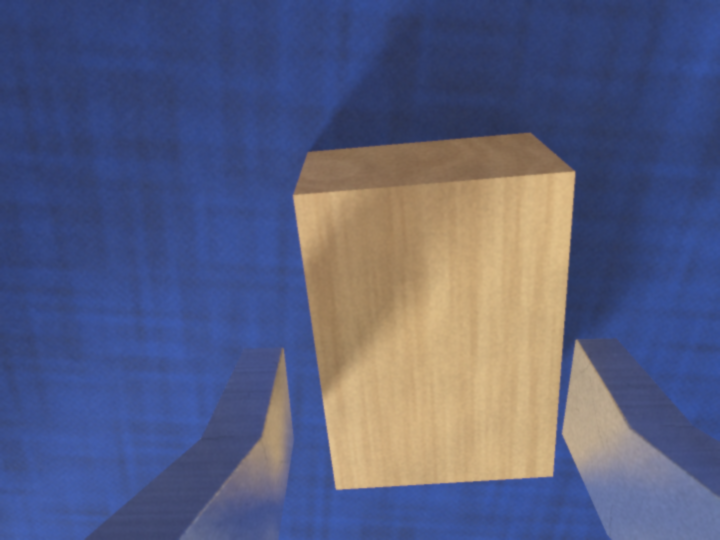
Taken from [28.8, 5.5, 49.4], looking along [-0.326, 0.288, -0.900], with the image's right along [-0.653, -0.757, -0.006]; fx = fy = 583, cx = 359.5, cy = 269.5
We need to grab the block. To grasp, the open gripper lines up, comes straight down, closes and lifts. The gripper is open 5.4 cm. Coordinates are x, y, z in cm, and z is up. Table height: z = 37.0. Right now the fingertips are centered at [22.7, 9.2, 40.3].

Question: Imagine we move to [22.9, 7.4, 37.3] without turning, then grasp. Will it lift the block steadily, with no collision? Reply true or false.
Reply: false

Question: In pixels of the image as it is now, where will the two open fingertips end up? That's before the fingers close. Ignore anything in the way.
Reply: [352, 270] and [588, 263]

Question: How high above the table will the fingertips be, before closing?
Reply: 0.3 cm

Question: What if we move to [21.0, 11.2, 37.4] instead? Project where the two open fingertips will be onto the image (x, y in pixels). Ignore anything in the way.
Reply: [289, 406] and [500, 401]

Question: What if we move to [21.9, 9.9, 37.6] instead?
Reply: [300, 362] and [523, 356]

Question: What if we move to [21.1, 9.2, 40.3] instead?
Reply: [342, 443] and [610, 437]

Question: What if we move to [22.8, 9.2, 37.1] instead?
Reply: [301, 312] and [525, 305]

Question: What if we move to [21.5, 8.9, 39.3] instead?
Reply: [340, 394] and [594, 387]
